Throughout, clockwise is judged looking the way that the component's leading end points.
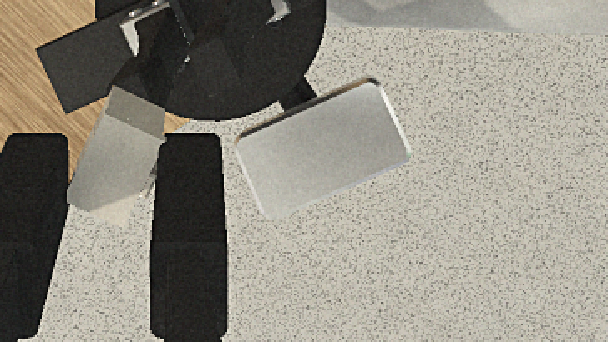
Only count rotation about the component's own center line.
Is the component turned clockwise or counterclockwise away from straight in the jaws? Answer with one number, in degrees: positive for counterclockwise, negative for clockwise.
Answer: -26
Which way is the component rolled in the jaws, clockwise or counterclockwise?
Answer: clockwise
